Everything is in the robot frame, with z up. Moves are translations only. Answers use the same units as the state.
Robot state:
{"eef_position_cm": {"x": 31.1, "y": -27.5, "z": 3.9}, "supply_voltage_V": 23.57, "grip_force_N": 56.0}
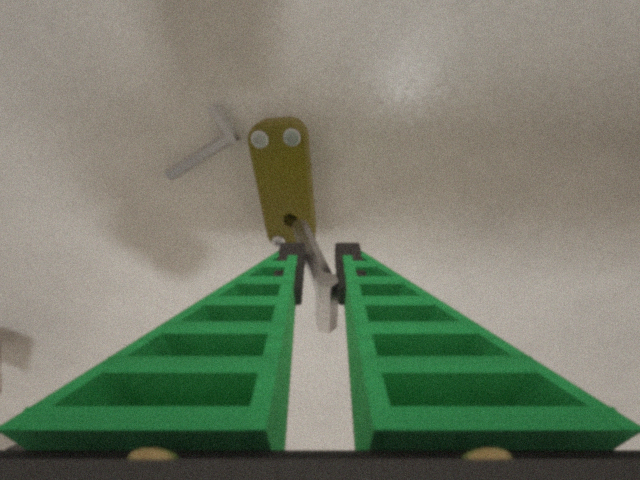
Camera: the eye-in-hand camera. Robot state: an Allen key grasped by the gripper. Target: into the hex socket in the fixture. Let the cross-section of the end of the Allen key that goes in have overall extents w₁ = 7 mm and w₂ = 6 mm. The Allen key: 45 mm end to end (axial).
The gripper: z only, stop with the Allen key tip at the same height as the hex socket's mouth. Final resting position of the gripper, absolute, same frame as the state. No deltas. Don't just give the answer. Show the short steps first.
Now at {"x": 31.1, "y": -27.5, "z": 3.9}
Move by {"x": 0.0, "y": 0.0, "z": -0.9}
x: 31.1 + 0.0 = 31.1
y: -27.5 + 0.0 = -27.5
z: 3.9 - 0.9 = 3.0
Final answer: {"x": 31.1, "y": -27.5, "z": 3.0}
